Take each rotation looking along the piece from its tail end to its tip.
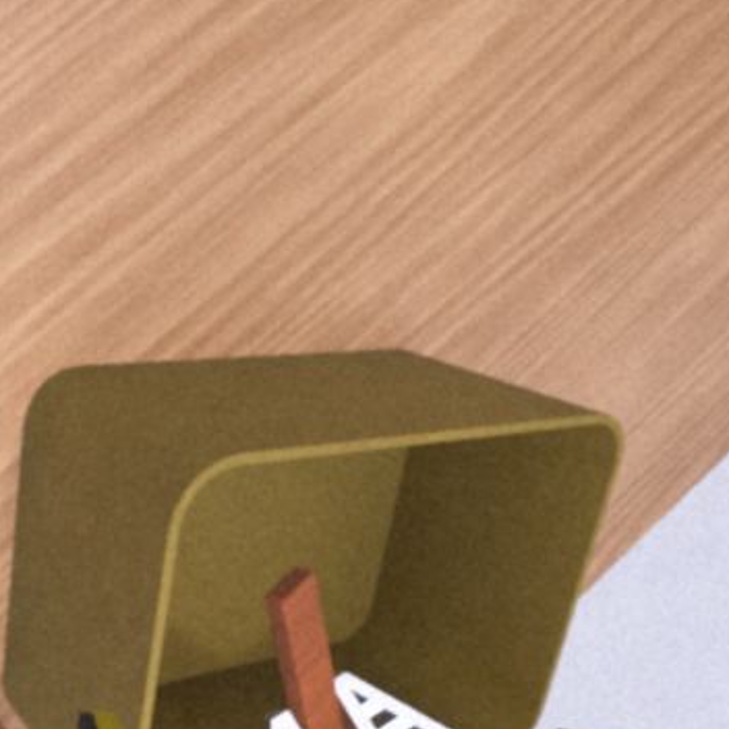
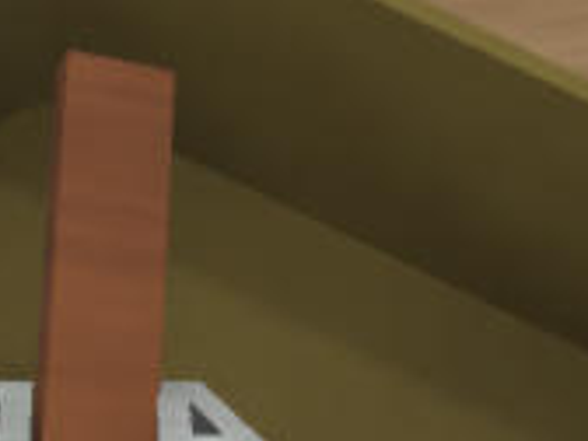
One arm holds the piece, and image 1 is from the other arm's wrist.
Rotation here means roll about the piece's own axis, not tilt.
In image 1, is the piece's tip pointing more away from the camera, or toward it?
Toward
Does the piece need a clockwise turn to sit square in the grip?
No
